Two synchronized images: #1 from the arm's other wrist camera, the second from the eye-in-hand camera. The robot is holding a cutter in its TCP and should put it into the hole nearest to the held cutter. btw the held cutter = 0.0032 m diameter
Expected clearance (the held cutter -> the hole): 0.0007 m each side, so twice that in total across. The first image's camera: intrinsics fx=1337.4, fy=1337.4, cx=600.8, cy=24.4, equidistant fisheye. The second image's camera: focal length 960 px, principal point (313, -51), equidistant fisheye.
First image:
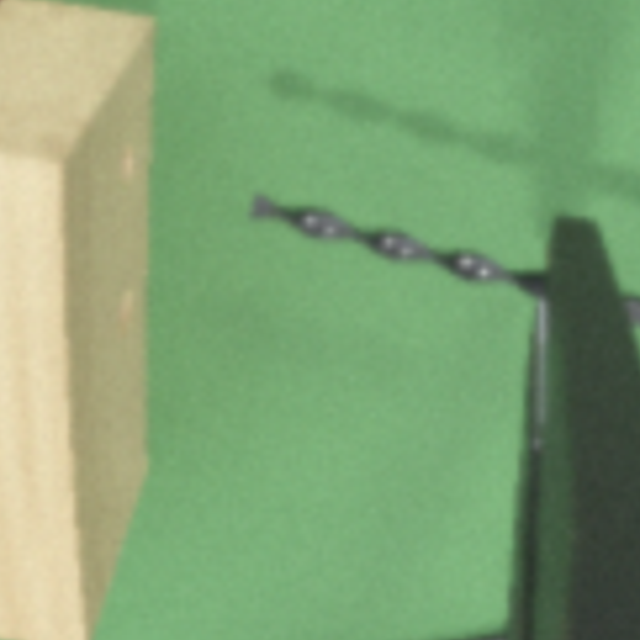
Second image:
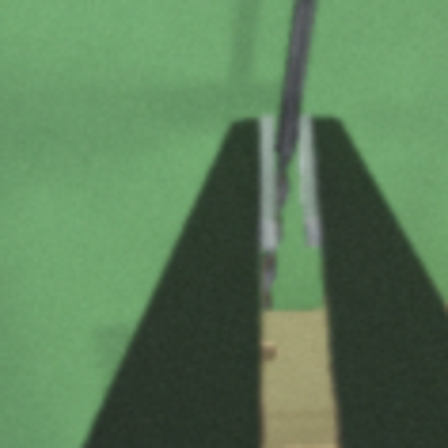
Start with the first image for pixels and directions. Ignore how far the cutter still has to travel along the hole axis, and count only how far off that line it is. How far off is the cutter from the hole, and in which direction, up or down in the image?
2 mm down
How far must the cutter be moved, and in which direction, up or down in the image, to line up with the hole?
2 mm up
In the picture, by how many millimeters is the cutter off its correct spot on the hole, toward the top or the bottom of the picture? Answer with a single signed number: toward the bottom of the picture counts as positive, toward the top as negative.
+2 mm
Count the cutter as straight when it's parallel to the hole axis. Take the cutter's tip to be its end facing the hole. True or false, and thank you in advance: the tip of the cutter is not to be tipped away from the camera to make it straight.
False
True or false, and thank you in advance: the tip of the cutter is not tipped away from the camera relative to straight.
True
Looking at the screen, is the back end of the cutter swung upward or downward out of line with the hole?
downward
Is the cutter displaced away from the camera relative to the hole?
No
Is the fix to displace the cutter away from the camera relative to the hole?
Yes
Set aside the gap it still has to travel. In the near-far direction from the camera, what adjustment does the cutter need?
Move it farther from the camera.
